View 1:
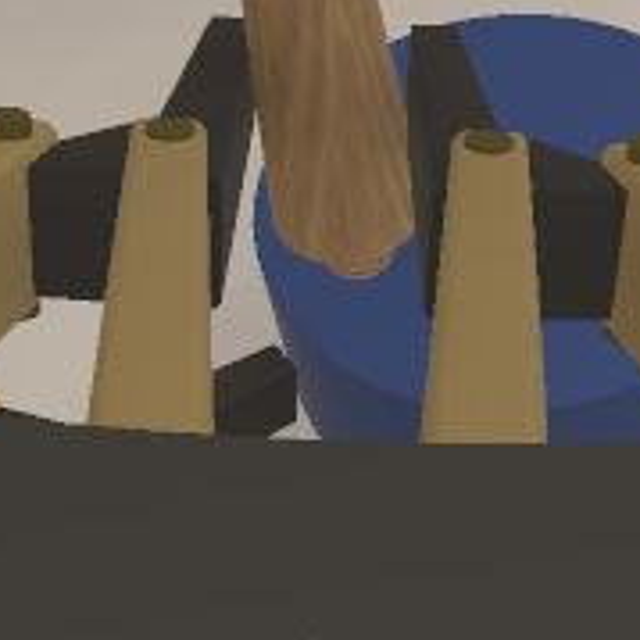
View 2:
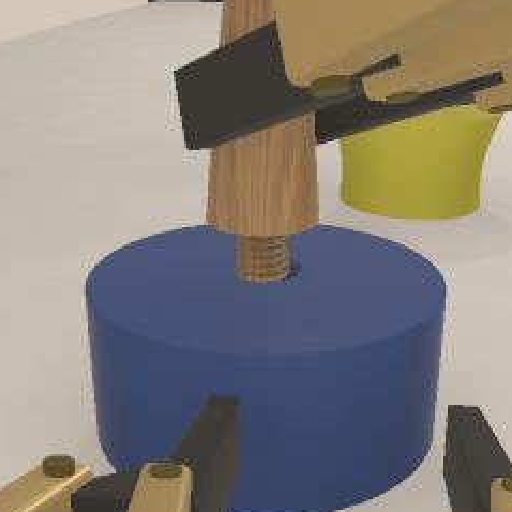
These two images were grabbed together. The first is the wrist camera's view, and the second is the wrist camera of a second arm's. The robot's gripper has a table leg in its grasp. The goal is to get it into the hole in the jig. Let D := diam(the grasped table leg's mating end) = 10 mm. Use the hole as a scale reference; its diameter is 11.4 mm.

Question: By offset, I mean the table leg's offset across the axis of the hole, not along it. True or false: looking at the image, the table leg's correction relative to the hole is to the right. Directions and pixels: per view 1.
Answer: True

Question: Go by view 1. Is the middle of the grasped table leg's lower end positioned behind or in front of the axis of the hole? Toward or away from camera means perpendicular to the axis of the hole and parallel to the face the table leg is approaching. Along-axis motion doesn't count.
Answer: in front
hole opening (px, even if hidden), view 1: (534, 177)
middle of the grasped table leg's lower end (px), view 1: (358, 252)
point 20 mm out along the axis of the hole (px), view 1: (530, 84)
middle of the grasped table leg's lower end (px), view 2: (262, 273)
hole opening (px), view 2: (273, 268)
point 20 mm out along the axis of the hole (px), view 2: (274, 180)
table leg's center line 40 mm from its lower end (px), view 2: (264, 51)
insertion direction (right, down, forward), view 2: [-0.03, 0.92, 0.39]
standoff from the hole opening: 11 mm
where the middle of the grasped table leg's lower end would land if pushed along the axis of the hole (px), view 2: (262, 330)
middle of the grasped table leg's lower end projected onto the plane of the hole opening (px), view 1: (368, 301)

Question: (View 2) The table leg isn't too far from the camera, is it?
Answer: No, it isn't.

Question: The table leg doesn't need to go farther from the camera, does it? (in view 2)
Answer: Yes, it does.
